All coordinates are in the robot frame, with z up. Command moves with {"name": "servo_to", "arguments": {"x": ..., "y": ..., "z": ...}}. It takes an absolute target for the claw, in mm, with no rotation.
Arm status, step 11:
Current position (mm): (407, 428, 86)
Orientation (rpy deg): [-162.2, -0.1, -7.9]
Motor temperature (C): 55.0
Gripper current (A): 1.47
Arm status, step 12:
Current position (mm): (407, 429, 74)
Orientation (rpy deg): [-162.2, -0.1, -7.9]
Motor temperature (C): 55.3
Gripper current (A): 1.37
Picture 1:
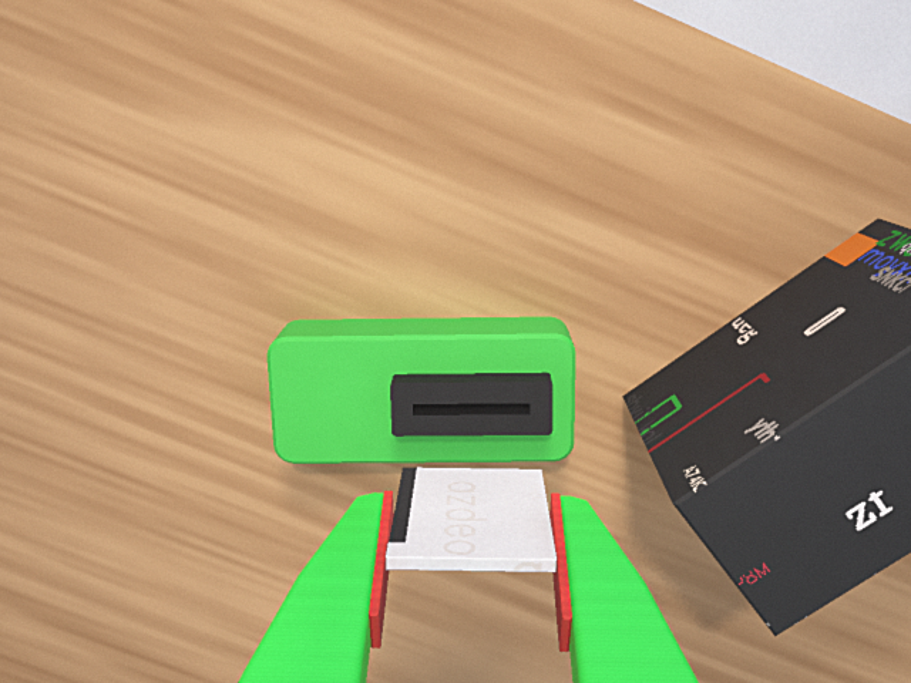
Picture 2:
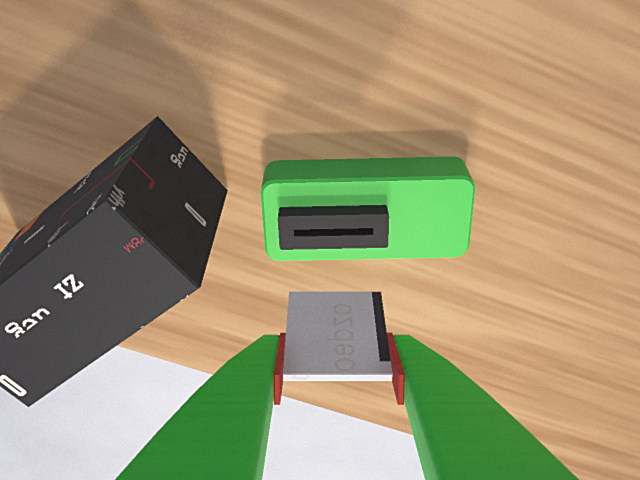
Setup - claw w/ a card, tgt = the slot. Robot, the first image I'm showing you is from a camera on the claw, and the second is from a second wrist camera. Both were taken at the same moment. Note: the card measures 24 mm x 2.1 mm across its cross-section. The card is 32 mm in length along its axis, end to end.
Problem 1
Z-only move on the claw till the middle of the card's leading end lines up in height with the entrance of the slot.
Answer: {"name": "servo_to", "arguments": {"x": 407, "y": 429, "z": 41}}
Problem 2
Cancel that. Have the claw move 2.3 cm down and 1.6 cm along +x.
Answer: {"name": "servo_to", "arguments": {"x": 423, "y": 429, "z": 51}}
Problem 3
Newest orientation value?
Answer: [-162.2, -0.1, -7.9]
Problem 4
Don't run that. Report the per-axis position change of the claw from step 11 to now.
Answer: (0, 1, -12)
